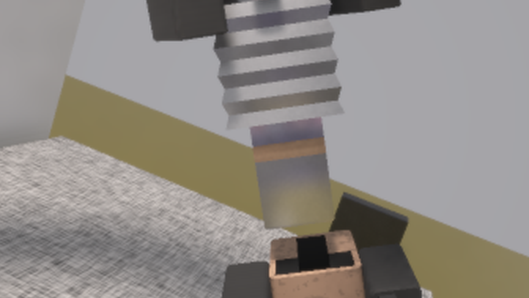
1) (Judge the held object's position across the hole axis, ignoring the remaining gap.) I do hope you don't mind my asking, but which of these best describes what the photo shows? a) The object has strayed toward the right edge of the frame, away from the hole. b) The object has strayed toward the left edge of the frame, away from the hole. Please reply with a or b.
b

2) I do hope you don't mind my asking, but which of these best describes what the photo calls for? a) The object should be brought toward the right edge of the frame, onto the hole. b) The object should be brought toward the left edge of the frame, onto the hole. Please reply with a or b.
a

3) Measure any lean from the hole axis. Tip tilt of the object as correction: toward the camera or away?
As correction, the tip should be tilted 3.9° away from the camera.

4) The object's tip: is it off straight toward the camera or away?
Toward, by 3.9°.

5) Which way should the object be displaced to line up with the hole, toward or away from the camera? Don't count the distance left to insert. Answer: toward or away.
toward
